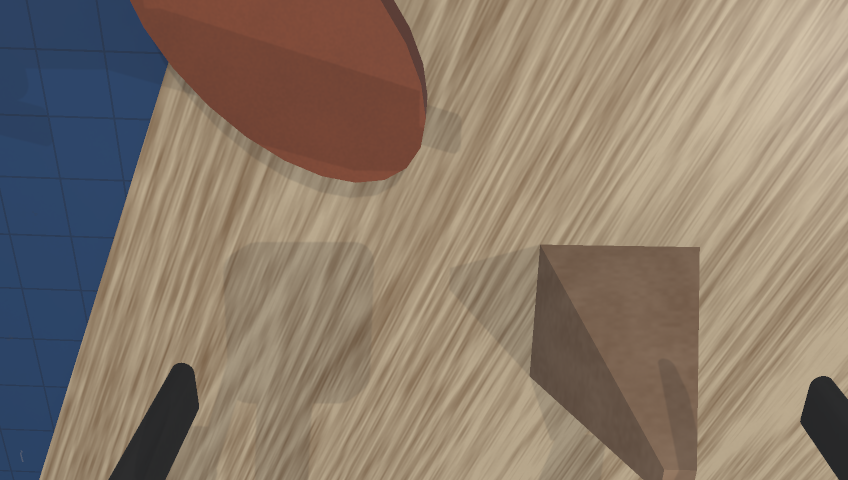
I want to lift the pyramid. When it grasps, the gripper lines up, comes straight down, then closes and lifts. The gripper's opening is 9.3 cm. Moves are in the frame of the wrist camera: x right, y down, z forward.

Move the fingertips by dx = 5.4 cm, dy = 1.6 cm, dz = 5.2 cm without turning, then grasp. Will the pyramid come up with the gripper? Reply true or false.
true
